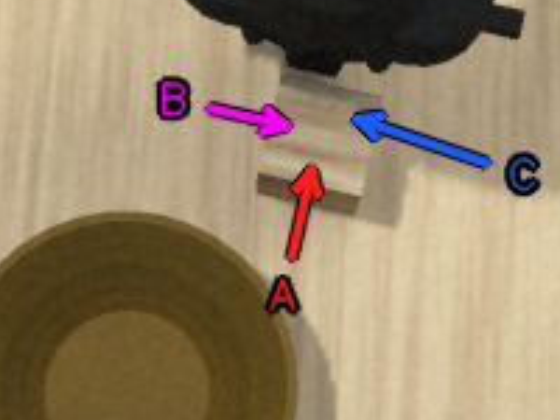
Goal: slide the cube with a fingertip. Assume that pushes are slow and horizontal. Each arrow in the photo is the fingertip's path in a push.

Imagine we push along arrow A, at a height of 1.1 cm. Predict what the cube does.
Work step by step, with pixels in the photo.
The push goes from (291, 256) to (311, 170).
In the photo, it goes mostly up.
The center of mass is at (318, 146). Projected to the push's height, it's at (317, 150).
The push's line passes through the center of mass.
Pushing up, through the center of mass, slides it with almost no turn.
Answer: It slides along with almost no turn.
